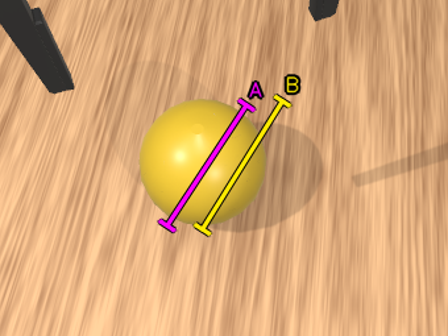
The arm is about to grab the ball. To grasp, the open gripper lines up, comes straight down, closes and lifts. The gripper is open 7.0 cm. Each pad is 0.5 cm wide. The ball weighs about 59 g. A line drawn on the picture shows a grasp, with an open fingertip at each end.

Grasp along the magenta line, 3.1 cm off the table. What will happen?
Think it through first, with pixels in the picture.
Open fingertips: [167, 225] and [246, 105]
Way in: clear.
The fingers overlap it by 2.6 cm from their tips.
Width at the pads: 5.6 cm
Once gripped, the pads press on it about 10° from head-on.
Weight: about 59 g
Center of mass: [203, 162], 0.3 cm horizontally from the middle of where it's gripped
The pads can hold that.
Answer: It's held firmly, and lifts cleanly.
